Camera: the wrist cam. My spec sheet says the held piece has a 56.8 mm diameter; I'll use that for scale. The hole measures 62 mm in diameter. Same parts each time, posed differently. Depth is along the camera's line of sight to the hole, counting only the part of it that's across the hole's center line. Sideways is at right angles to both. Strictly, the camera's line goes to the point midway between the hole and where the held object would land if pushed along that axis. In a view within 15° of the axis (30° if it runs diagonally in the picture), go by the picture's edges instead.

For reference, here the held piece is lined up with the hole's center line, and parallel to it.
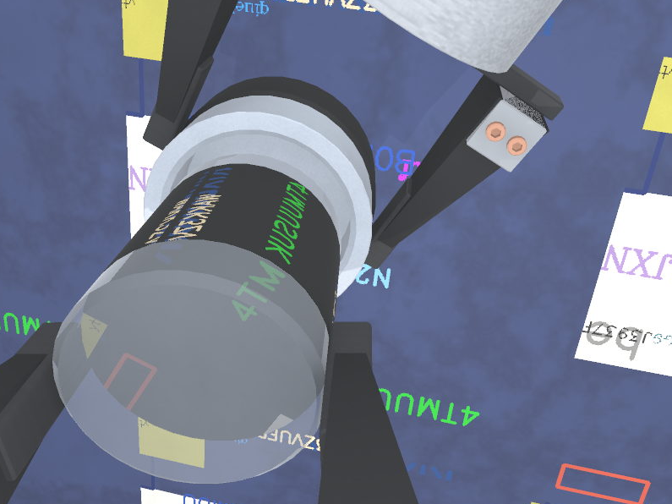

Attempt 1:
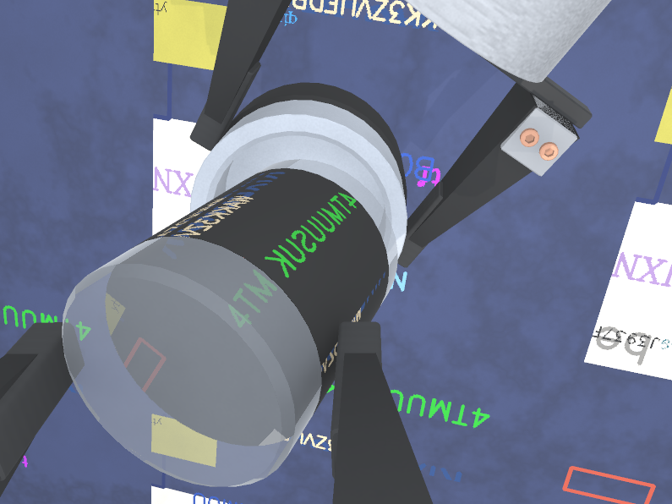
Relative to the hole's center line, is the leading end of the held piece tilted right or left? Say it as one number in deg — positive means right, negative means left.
+18
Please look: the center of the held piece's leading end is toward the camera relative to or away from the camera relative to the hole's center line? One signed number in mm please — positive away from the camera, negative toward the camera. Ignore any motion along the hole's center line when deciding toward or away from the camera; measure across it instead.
-4
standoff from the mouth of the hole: 20 mm

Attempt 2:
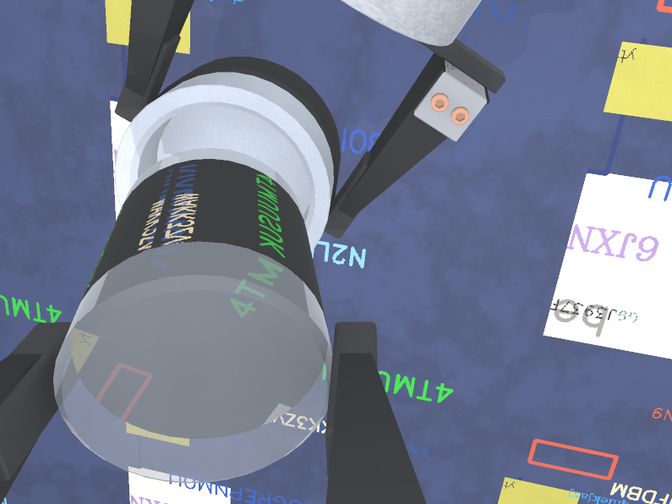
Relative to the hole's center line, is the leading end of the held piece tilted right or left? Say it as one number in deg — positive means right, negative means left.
-10
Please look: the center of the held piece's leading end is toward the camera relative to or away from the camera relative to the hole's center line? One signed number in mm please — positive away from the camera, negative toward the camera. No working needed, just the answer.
0
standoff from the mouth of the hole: 25 mm

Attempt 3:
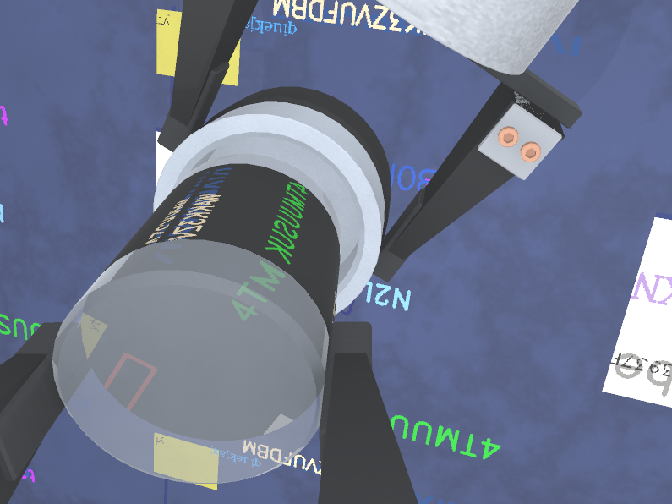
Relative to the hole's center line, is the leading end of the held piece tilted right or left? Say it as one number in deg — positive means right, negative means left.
-4
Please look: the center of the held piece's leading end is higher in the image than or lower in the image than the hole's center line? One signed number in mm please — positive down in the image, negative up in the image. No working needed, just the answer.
0
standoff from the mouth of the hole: 5 mm

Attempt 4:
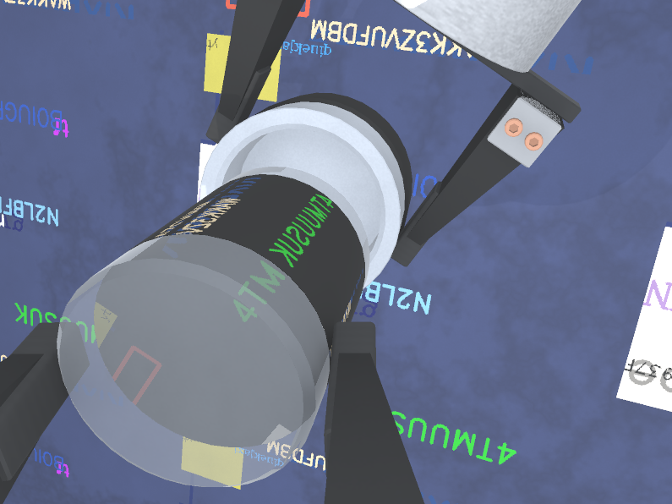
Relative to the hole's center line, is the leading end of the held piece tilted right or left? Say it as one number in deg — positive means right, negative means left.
+2
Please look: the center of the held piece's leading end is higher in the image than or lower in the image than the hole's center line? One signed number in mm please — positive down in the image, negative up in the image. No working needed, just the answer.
+4
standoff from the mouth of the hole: 29 mm

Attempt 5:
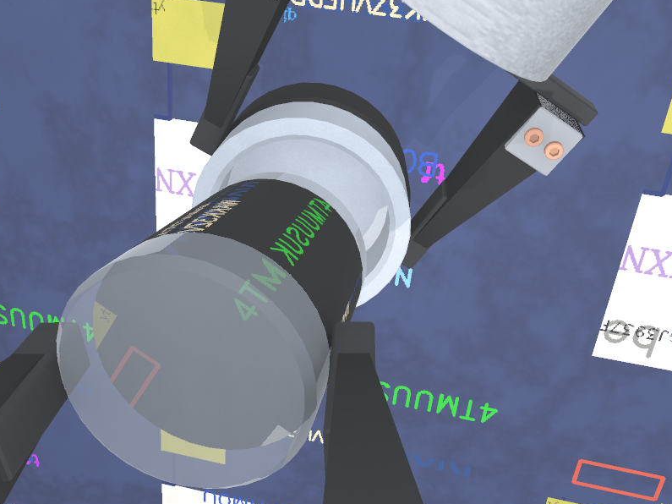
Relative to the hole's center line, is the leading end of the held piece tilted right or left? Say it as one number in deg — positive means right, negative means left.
+9
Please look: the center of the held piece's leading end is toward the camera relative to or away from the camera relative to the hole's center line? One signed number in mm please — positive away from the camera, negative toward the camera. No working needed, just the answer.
+4
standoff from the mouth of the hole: 16 mm

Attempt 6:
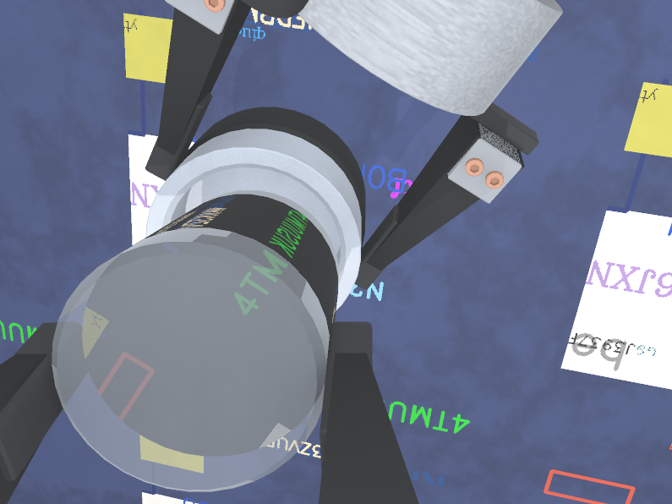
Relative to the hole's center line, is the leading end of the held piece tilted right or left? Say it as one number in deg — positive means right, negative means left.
+4
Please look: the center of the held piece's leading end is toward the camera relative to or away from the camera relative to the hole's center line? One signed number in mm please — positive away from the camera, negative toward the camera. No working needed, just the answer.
-1
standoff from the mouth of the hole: 16 mm

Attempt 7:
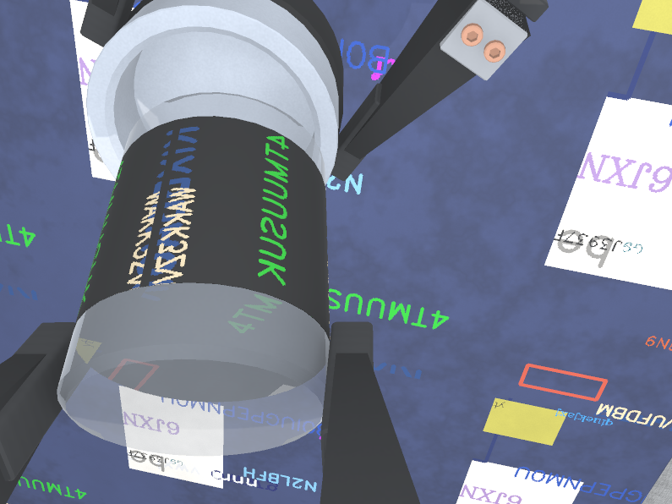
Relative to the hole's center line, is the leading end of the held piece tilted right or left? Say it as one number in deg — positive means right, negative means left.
-8
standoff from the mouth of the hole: 15 mm
